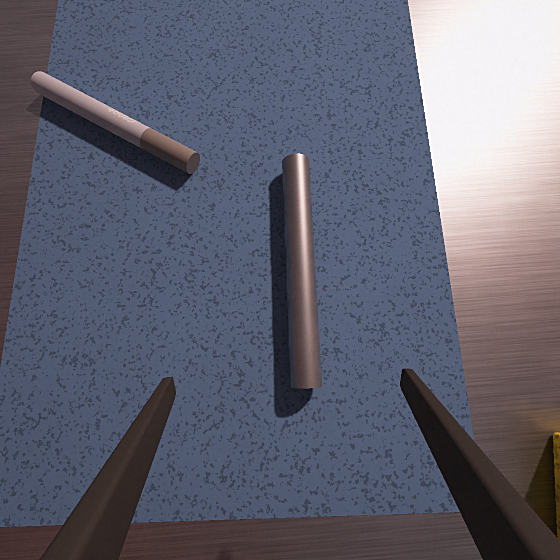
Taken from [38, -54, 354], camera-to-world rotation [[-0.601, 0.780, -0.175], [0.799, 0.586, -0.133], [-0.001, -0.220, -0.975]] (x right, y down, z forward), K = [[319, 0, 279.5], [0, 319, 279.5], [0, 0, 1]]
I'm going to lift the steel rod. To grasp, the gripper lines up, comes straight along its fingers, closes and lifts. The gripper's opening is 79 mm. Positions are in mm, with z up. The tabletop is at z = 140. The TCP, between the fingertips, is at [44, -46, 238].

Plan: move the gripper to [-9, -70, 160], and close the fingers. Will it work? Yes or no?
No

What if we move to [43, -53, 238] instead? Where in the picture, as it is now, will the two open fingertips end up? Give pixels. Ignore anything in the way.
[162, 367] and [386, 359]

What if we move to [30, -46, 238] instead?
[200, 352] and [421, 344]

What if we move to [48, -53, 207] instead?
[179, 375] and [357, 369]

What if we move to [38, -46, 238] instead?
[187, 369] and [410, 361]
